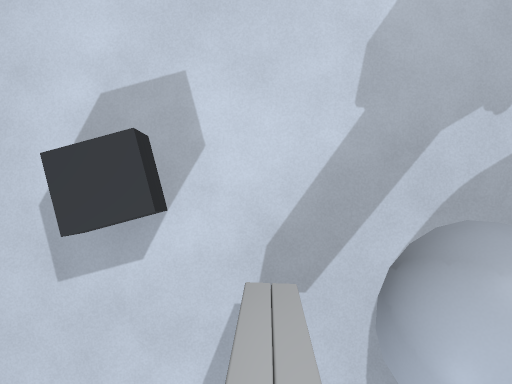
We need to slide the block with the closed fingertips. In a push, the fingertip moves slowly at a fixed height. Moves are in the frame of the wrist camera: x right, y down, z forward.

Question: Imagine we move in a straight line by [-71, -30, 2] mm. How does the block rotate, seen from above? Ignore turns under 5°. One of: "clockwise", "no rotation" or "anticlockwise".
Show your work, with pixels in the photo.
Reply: The push goes from [270, 299] to [57, 208].
In the photo, it goes mostly left.
The center of mass is at [107, 183].
The push's line passes below the center of mass.
Pushing left, below the center of mass, turns it clockwise.
Answer: clockwise

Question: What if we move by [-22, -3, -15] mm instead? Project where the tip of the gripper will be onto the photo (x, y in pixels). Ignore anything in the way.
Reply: [196, 303]
